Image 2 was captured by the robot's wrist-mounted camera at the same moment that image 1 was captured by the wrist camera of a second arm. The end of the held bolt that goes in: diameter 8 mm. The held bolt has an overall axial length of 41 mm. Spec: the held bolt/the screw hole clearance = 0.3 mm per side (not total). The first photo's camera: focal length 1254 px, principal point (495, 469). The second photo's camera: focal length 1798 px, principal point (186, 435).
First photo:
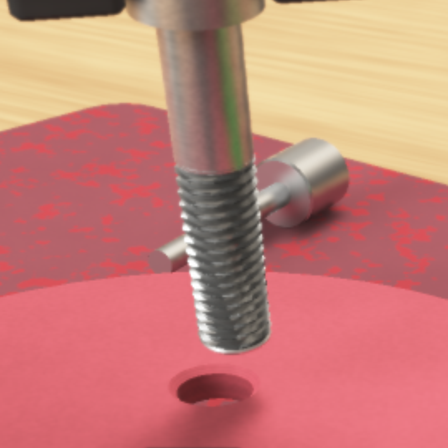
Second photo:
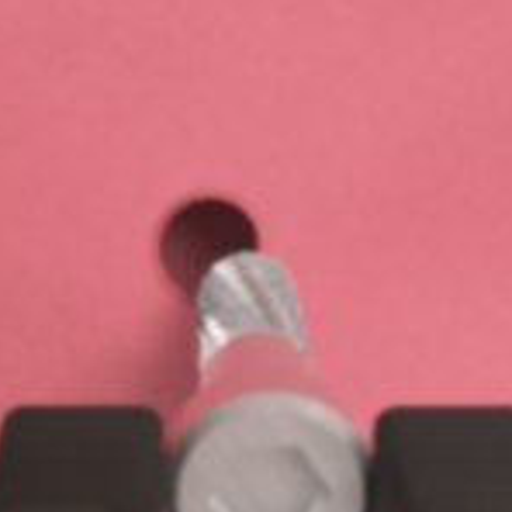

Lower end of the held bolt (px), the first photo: (235, 336)
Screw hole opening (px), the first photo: (214, 384)
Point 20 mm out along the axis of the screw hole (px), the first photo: (200, 215)
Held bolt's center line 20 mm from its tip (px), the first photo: (215, 166)
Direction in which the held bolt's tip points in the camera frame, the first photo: [-0.03, 0.77, 0.64]
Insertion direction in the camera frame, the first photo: [-0.04, 0.85, 0.52]
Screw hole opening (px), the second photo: (211, 250)
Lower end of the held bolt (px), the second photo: (247, 299)
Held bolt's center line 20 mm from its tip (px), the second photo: (257, 380)
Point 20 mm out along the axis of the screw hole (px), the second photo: (229, 286)
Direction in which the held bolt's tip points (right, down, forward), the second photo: [0.00, -0.35, 0.94]
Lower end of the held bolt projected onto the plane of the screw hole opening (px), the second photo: (240, 285)
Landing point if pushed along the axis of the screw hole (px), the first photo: (239, 394)
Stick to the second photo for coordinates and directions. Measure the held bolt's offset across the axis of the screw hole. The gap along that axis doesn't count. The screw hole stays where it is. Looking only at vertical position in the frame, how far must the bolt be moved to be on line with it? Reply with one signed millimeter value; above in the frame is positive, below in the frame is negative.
+3.0 mm
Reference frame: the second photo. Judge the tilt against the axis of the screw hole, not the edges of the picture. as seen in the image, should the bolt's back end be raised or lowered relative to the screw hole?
it should be raised.
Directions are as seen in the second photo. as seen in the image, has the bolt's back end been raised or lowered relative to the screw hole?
it's been lowered.
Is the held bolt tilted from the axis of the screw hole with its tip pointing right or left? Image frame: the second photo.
Right
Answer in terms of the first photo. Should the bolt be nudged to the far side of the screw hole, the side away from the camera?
Yes
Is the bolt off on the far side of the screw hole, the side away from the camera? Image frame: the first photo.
No
